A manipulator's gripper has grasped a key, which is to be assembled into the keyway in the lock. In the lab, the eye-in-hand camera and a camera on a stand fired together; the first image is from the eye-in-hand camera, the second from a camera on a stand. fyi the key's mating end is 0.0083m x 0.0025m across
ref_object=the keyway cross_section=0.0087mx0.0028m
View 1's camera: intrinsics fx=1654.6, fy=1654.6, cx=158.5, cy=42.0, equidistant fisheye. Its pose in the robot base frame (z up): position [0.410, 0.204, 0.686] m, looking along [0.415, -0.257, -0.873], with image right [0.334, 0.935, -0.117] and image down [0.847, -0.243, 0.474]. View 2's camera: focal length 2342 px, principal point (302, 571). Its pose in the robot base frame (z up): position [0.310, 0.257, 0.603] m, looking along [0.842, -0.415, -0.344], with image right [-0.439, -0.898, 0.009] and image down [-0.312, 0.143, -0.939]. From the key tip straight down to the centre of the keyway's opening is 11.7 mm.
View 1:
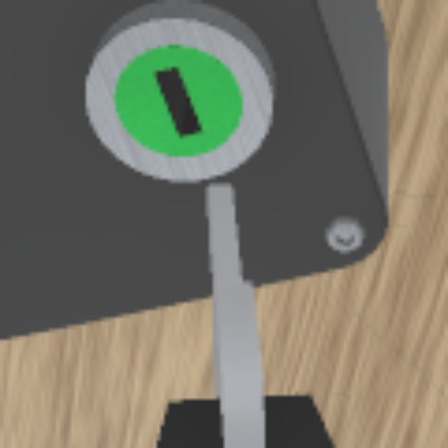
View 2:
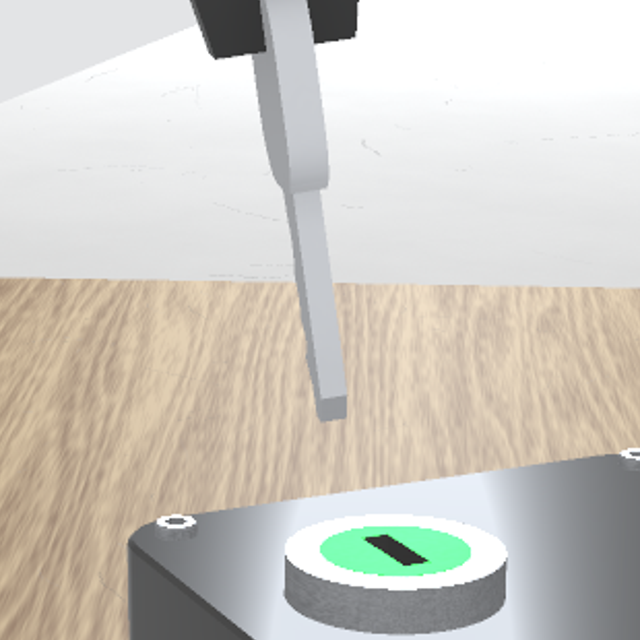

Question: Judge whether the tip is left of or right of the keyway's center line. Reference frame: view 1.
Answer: right

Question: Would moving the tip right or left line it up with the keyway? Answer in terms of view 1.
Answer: left

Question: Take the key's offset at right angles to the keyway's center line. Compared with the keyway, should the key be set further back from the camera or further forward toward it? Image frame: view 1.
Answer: Further forward

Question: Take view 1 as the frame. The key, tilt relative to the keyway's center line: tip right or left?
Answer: left

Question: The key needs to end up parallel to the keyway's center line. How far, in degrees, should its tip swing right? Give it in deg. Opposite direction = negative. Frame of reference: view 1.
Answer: 8

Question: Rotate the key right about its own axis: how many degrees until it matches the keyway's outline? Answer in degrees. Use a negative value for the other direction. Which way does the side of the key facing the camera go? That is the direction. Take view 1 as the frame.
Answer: -18

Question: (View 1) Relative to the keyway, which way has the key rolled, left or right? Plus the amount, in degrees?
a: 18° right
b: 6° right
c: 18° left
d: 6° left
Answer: a
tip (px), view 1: (219, 200)
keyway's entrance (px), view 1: (178, 102)
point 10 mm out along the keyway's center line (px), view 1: (168, 150)
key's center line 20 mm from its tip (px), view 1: (230, 321)
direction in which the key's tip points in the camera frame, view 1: [-0.02, -0.50, 0.86]
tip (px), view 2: (331, 417)
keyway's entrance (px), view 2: (395, 550)
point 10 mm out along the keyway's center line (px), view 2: (398, 448)
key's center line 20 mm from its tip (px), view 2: (303, 206)
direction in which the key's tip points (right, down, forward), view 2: [0.13, 0.94, 0.33]
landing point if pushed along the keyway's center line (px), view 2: (330, 535)
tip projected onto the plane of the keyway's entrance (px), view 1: (228, 142)

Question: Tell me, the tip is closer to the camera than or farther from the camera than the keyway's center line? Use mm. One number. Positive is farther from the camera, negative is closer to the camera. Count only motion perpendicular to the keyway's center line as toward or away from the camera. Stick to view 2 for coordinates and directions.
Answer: 4.0

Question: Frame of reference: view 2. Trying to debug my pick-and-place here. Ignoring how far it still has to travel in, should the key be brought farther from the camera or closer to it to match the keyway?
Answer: Closer
